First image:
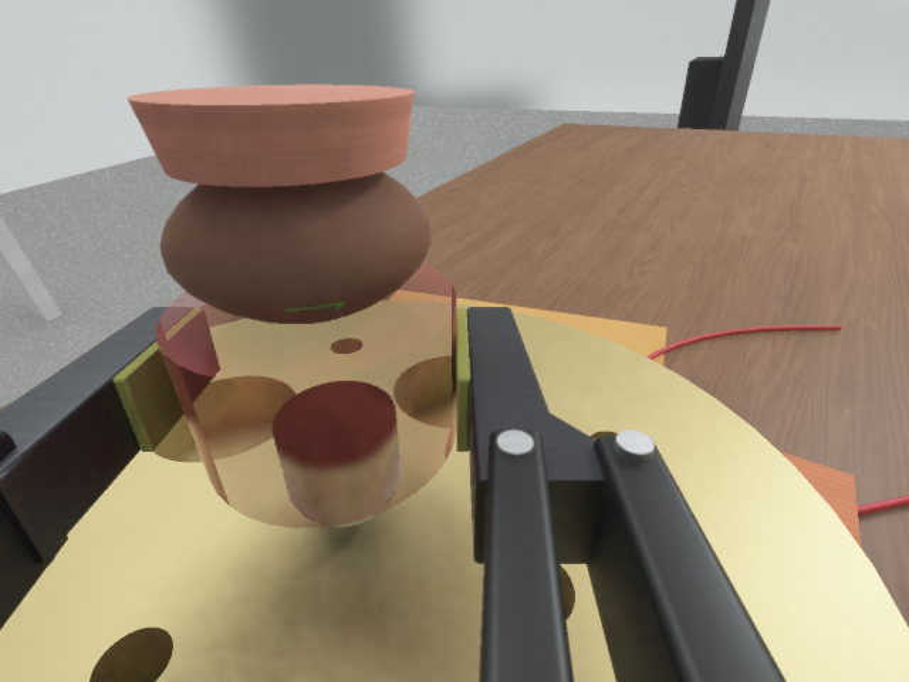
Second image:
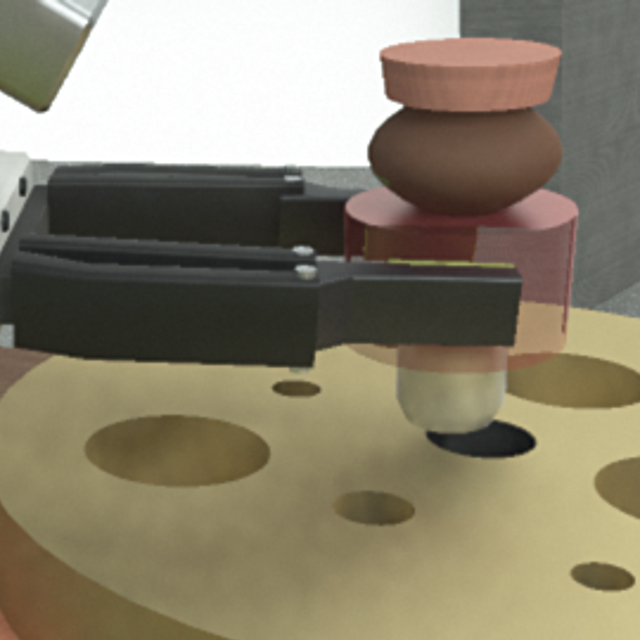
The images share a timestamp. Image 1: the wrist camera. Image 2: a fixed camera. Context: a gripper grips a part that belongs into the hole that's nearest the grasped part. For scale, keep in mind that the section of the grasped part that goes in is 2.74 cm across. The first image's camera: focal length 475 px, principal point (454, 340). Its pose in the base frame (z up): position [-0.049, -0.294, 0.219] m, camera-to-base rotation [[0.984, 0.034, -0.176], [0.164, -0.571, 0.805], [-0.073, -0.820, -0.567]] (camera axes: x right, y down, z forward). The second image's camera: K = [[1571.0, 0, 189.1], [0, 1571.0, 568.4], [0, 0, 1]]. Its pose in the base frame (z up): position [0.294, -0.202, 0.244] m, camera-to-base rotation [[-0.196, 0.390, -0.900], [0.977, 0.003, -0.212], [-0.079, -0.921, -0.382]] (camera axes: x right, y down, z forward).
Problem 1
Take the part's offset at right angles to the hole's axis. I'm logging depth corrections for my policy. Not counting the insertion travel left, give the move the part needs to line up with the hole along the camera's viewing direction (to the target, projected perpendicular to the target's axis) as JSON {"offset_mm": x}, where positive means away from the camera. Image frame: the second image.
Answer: {"offset_mm": 4.6}

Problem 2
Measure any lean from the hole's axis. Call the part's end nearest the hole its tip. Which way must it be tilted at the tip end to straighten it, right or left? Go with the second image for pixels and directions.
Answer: left

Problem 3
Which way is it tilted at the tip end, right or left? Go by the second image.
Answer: right
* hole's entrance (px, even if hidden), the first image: (345, 482)
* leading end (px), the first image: (348, 490)
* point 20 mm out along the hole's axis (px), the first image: (337, 425)
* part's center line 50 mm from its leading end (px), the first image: (318, 317)
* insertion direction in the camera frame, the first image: [0.00, 0.88, 0.48]
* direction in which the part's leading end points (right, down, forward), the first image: [0.00, 0.85, 0.52]
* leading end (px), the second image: (448, 417)
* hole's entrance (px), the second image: (480, 437)
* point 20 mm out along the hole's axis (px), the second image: (489, 363)
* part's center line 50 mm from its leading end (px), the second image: (459, 223)
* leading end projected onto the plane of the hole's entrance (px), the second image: (446, 440)
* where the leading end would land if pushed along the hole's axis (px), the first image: (350, 508)

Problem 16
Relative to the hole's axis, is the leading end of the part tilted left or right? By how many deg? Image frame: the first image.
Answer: right, 1°

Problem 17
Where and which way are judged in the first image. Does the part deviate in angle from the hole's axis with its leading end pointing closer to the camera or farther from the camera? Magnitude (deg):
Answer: farther, 3°

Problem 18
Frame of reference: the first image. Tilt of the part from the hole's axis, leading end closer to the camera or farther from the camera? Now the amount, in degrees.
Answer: farther, 3°
